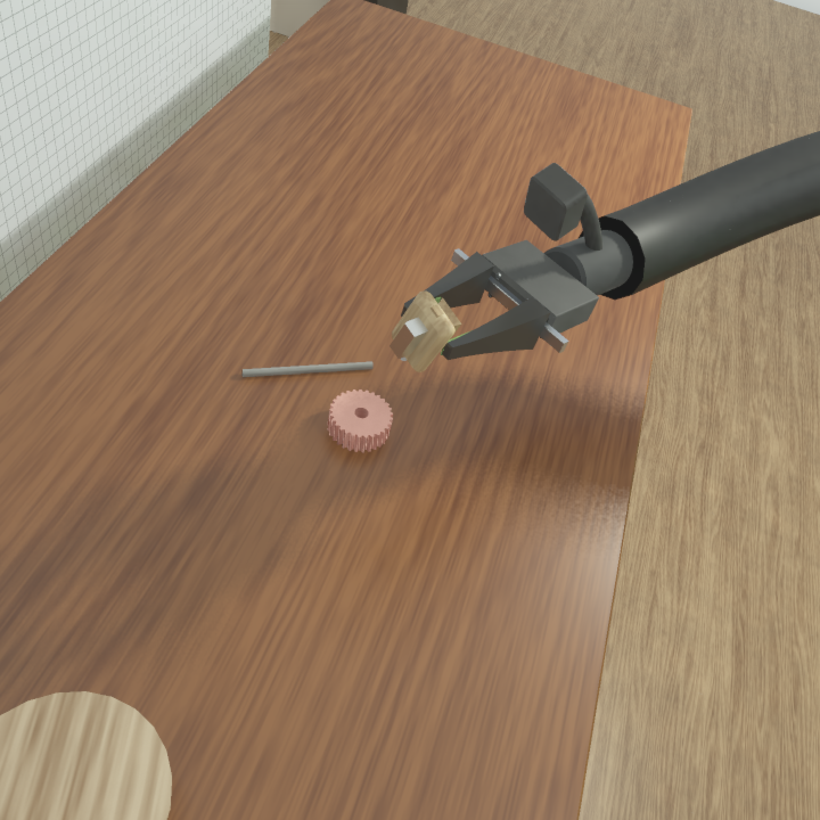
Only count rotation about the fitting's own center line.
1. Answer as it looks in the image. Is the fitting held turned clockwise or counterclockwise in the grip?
clockwise
